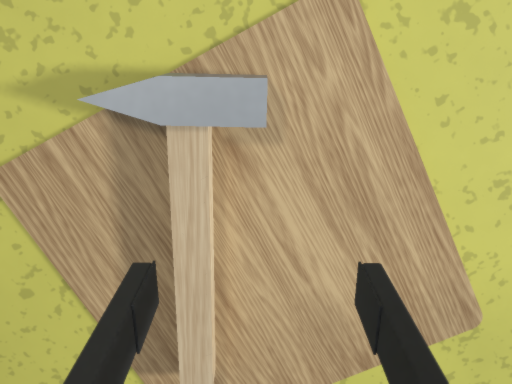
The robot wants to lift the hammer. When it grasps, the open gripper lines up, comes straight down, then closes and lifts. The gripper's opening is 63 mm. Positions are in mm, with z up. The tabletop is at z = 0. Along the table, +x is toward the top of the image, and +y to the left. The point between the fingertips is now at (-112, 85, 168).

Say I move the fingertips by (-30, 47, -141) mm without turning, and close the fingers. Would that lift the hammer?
No.

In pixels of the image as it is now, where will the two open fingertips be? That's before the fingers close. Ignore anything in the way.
(139, 206) and (234, 206)

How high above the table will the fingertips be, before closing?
26 mm
